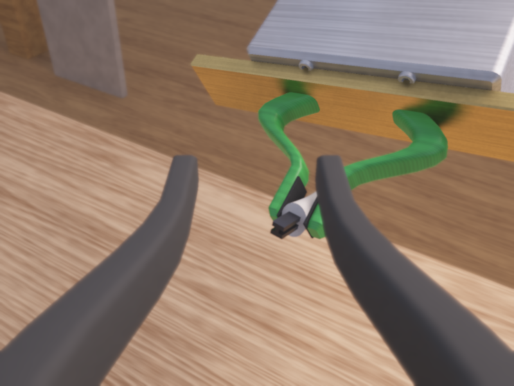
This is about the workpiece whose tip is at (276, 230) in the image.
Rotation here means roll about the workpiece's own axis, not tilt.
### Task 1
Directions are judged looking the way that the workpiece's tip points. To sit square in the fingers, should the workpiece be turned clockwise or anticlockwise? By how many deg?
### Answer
10° clockwise

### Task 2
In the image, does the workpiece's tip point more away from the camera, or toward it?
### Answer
toward

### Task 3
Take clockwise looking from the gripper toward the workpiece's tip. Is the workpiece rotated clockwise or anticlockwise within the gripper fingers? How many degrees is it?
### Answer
10° anticlockwise
